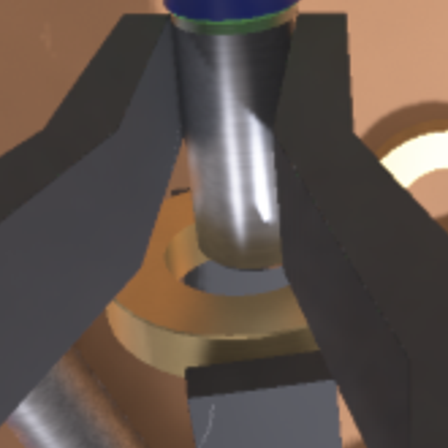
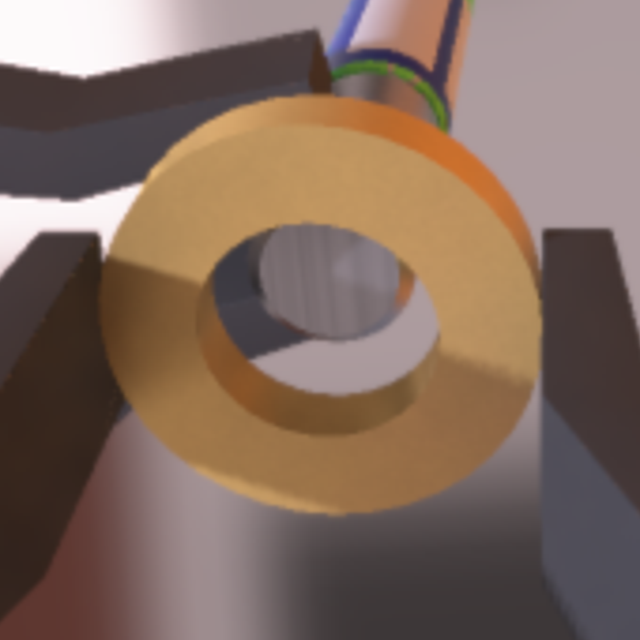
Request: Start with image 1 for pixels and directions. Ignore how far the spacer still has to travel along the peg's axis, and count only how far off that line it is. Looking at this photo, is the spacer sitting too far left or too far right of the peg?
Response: It's sitting too far left.

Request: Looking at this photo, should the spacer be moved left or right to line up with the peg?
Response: It should be moved right.
